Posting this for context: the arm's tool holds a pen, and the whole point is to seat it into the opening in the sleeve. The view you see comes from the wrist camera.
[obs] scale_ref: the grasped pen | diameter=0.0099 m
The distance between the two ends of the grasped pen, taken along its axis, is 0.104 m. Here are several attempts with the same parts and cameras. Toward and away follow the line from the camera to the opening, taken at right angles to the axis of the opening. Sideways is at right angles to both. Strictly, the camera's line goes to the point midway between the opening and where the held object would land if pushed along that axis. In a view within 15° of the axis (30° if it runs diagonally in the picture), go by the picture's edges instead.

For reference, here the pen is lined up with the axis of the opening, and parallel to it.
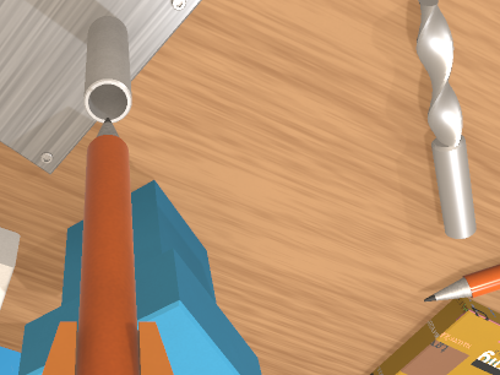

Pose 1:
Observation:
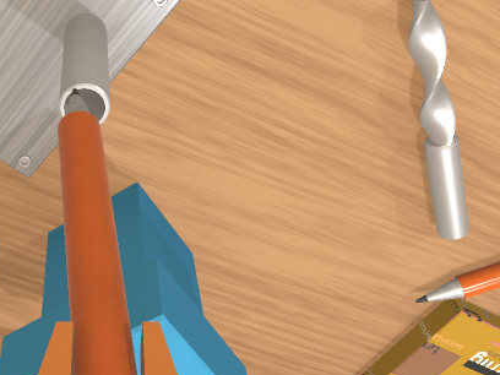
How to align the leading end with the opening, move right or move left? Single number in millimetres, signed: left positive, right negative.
-2.6
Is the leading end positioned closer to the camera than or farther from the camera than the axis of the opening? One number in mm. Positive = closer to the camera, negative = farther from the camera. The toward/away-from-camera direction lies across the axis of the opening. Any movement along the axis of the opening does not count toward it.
4.7
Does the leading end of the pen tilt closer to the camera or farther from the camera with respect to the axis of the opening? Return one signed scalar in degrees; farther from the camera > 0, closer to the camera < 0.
-5
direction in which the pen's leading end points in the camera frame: [-0.09, -0.68, 0.72]
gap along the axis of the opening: 0.2 mm

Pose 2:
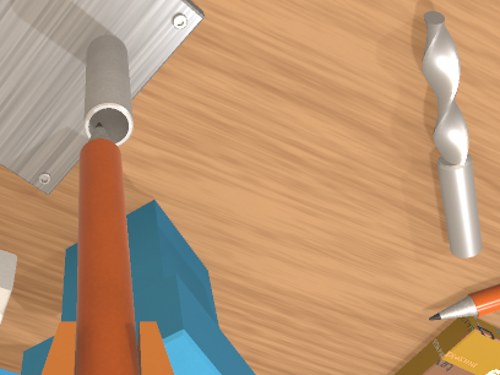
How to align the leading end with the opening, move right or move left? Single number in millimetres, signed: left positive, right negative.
-2.4
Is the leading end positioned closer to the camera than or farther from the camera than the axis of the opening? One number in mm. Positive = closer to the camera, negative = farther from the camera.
1.2
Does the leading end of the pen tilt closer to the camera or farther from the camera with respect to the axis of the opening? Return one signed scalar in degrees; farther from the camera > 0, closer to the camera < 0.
1
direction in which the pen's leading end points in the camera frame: [-0.02, -0.59, 0.80]
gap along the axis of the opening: 0.9 mm

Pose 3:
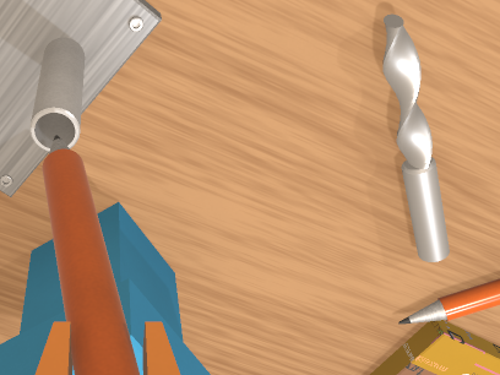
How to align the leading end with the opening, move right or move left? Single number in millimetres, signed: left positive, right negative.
0.6
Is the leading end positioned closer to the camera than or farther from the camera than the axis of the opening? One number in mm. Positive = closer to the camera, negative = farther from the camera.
-1.4
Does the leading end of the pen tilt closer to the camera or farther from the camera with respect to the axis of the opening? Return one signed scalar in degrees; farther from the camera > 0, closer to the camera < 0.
5
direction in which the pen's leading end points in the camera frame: [-0.15, -0.55, 0.82]
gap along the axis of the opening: 0.2 mm

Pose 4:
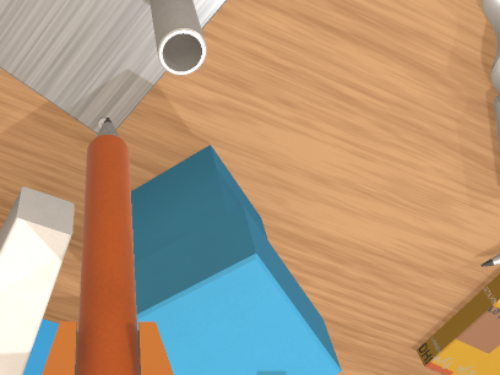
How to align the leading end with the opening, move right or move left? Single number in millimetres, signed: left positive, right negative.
-20.8
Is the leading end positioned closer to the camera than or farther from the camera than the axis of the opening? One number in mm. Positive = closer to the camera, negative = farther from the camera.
-8.7
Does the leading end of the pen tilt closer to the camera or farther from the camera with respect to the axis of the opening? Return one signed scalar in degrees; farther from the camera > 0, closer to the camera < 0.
0
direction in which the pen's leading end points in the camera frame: [0.00, -0.61, 0.79]
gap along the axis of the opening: 15.7 mm

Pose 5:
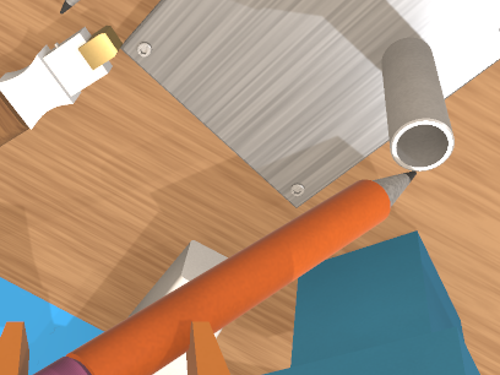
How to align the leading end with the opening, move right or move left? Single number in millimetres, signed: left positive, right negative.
-2.3
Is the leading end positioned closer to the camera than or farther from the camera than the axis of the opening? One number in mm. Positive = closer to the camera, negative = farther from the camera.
-6.0
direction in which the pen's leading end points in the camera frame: [0.76, -0.40, 0.51]
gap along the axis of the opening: 0.4 mm

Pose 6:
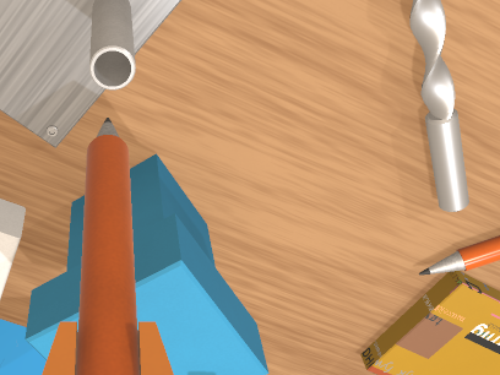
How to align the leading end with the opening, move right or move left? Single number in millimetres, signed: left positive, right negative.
-1.3
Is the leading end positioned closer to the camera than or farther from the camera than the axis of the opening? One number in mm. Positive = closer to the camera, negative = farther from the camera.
-3.8
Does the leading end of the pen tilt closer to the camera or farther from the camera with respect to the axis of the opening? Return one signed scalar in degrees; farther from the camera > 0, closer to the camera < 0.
0
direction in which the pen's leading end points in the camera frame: [0.00, -0.61, 0.79]
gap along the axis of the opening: 22.8 mm

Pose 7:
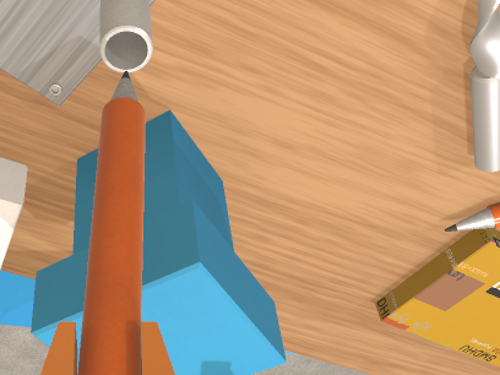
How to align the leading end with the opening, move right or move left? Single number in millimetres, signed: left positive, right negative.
-0.2
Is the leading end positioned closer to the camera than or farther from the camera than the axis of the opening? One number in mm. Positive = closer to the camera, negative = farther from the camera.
-4.2
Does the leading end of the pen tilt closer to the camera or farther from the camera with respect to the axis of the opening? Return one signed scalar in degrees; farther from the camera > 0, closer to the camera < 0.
1
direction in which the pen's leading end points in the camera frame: [0.05, -0.73, 0.68]
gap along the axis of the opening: 2.8 mm
